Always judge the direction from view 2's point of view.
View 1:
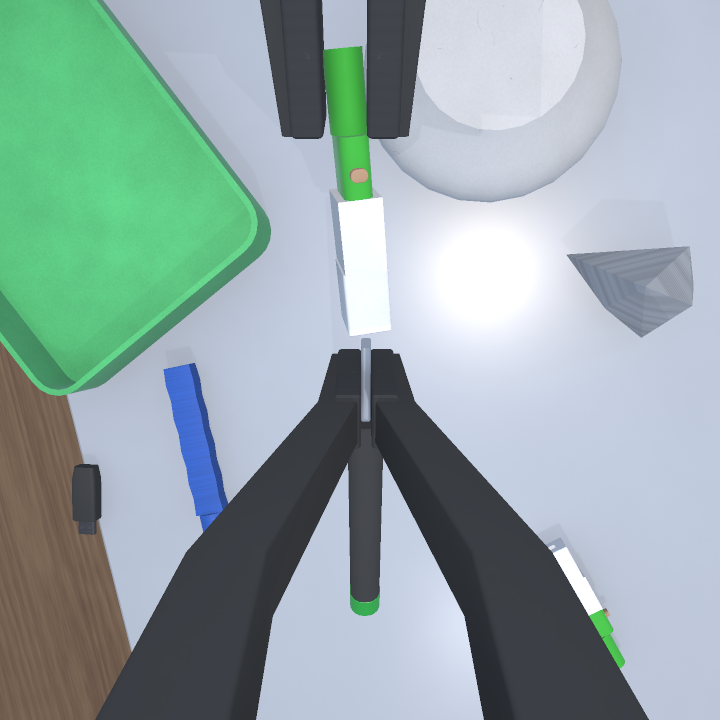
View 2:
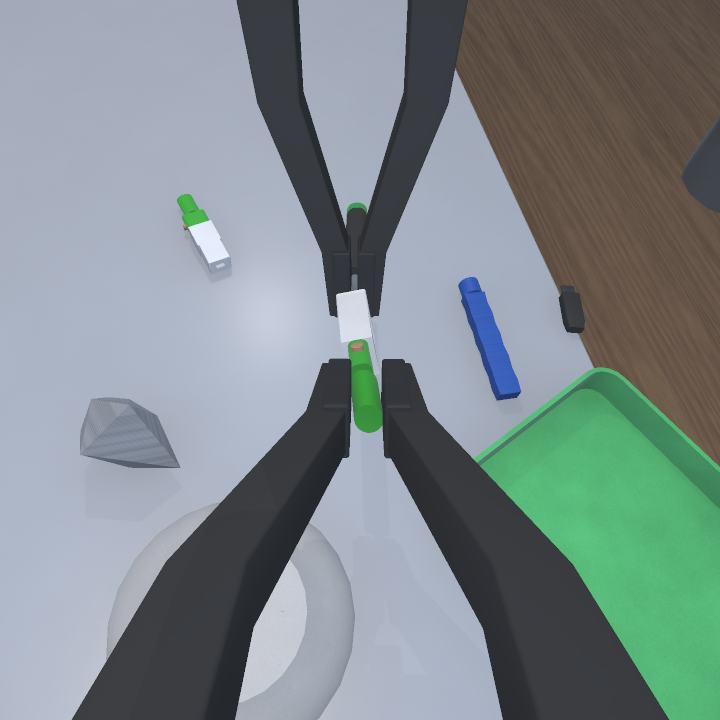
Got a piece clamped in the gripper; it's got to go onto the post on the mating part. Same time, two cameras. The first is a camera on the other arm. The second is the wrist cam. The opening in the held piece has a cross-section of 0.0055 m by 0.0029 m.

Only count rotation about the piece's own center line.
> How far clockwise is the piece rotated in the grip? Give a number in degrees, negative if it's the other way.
-10
